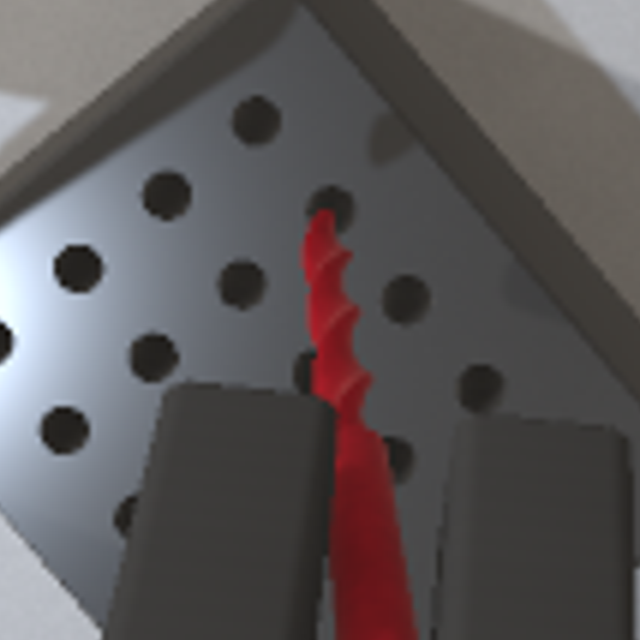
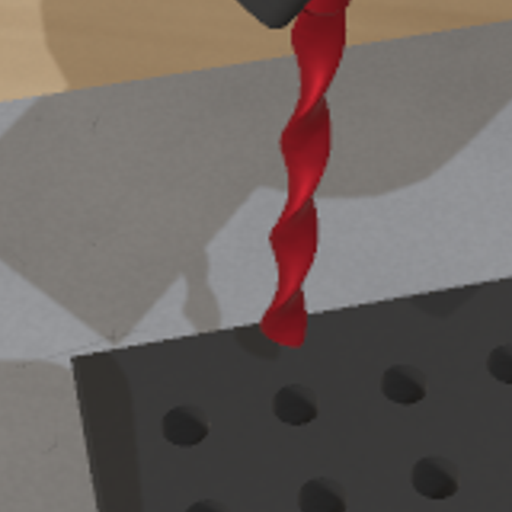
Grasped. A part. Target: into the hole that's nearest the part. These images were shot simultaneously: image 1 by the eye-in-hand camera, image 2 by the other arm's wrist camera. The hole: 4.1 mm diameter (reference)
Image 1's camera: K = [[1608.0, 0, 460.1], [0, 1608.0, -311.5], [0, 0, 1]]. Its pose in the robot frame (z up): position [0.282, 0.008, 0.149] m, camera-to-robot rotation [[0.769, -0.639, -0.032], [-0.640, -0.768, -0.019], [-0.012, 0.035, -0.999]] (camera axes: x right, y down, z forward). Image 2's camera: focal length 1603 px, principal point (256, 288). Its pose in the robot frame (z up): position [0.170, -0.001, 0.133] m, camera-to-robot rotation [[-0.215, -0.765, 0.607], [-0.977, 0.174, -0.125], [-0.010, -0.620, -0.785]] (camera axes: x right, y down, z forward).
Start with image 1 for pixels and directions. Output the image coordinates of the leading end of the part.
(324, 232)
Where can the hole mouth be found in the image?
(331, 211)
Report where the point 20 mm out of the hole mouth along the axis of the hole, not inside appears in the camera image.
(304, 317)
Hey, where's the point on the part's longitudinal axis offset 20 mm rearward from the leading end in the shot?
(340, 355)
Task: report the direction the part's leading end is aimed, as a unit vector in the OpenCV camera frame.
[-0.13, -0.05, 0.99]
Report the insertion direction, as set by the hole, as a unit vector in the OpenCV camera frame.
[0.01, -0.03, 1.00]
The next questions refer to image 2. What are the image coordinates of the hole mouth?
(296, 404)
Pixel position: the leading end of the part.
(281, 336)
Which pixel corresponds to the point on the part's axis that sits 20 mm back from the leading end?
(305, 142)
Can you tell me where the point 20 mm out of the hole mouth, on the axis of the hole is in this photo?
(298, 251)
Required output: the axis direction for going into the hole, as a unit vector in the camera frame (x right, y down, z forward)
[0.01, 0.62, 0.78]
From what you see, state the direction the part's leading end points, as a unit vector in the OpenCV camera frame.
[-0.07, 0.71, 0.70]
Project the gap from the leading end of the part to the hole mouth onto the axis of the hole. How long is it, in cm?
0.84 cm
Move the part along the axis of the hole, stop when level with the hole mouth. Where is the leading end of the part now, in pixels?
(281, 395)
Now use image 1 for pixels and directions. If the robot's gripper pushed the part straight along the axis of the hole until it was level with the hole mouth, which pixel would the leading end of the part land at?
(334, 193)
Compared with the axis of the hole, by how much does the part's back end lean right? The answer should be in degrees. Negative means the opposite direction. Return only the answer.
+8
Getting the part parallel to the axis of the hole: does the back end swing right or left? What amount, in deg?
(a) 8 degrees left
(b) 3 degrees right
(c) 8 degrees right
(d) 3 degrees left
a
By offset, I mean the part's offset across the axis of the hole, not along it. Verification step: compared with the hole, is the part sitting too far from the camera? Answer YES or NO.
NO
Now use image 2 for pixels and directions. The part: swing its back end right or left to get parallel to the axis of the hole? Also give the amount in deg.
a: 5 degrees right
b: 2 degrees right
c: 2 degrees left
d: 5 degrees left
d
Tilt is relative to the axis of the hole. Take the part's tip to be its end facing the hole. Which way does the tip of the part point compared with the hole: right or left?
Left
